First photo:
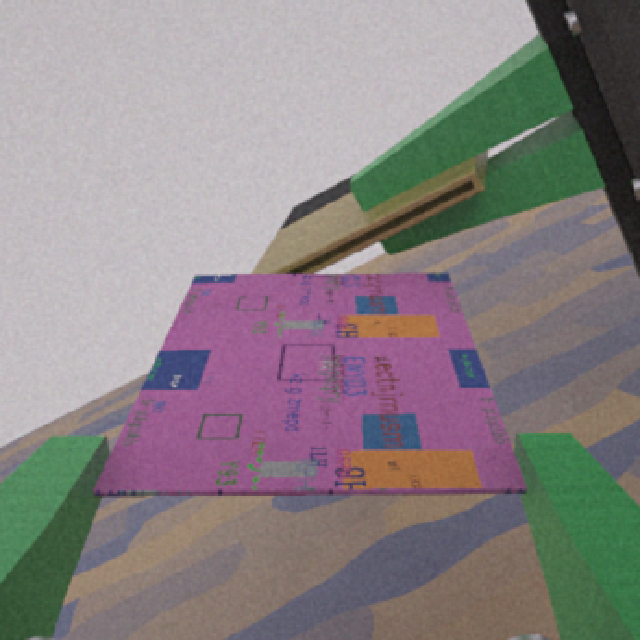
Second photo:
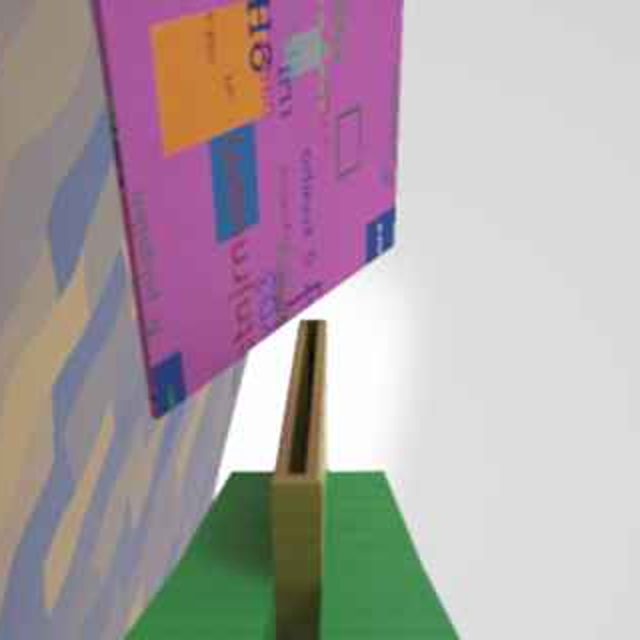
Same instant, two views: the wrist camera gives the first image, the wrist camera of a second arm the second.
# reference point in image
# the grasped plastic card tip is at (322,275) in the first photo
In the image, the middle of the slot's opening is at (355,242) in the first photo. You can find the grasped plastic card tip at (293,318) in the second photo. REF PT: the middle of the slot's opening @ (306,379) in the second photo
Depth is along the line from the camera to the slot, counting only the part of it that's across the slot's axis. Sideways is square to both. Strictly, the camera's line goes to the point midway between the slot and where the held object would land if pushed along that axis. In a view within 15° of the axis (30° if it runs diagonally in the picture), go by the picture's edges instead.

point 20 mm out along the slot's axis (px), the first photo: (339,280)
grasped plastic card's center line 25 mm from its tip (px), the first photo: (319,317)
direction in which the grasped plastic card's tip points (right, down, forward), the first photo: [0.00, -0.49, 0.87]
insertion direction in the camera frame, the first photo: [0.17, -0.57, 0.80]
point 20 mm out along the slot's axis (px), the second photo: (303,203)
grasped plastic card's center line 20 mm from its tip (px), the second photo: (288,154)
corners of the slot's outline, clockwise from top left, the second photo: (306,321), (318,321), (306,470), (287,470)
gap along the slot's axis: 5 mm
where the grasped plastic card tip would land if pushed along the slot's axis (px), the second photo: (294,358)
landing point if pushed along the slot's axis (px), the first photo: (326,266)
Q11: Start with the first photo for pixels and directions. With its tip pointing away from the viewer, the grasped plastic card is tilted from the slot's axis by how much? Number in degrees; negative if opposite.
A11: +9
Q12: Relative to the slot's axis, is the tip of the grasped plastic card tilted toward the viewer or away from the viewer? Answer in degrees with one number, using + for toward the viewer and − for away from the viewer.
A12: -9
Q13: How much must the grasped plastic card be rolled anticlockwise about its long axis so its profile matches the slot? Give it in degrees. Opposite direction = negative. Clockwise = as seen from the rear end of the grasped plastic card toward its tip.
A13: +30
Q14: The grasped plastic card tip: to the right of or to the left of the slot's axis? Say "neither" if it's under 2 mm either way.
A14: left
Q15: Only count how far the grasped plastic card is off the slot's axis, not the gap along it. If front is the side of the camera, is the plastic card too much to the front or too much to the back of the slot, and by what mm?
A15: Too much to the back, 8 mm.
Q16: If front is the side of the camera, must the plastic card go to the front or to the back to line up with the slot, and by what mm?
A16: To the front, 8 mm.
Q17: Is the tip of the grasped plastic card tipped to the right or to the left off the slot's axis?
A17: left
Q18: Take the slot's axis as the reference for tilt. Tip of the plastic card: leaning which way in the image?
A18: Left
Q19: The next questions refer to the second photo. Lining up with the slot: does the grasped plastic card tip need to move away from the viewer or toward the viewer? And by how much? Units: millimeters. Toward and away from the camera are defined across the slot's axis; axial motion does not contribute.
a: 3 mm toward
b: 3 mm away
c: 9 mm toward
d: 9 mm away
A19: c
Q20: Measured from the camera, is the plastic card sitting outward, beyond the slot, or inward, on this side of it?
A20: Outward
